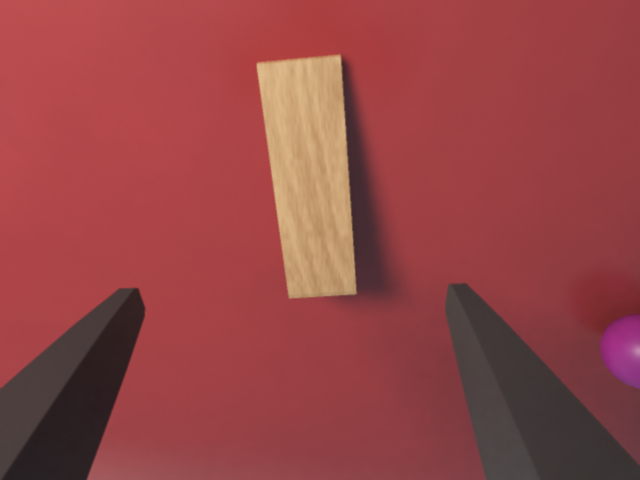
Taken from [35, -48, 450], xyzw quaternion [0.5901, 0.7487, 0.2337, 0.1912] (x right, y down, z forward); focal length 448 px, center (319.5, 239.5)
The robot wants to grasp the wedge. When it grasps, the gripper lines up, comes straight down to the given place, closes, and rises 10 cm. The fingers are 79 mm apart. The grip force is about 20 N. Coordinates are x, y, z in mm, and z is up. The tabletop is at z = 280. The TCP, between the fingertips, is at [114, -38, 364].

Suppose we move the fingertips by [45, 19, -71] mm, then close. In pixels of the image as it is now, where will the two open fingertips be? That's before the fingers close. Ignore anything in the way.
[237, 270] and [412, 267]

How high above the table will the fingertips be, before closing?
12 mm

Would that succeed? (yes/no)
yes
